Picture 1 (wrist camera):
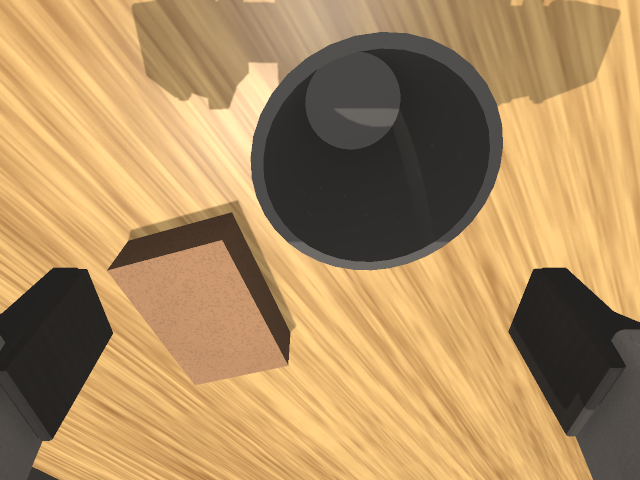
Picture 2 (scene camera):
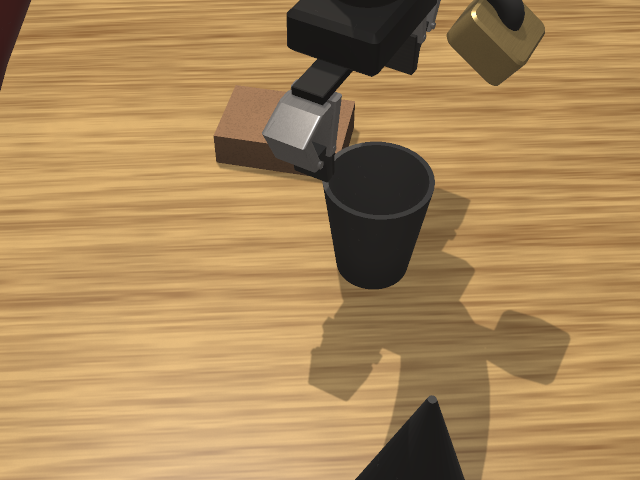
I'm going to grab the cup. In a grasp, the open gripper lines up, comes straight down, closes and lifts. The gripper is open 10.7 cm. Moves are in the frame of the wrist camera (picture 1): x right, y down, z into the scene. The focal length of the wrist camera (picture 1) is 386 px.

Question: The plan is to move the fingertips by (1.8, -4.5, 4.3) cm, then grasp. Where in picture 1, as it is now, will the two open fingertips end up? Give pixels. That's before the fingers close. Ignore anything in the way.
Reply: (218, 160) and (508, 161)

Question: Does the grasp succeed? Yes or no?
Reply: Yes

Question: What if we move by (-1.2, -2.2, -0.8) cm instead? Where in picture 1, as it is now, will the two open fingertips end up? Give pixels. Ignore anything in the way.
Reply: (31, 212) and (485, 213)
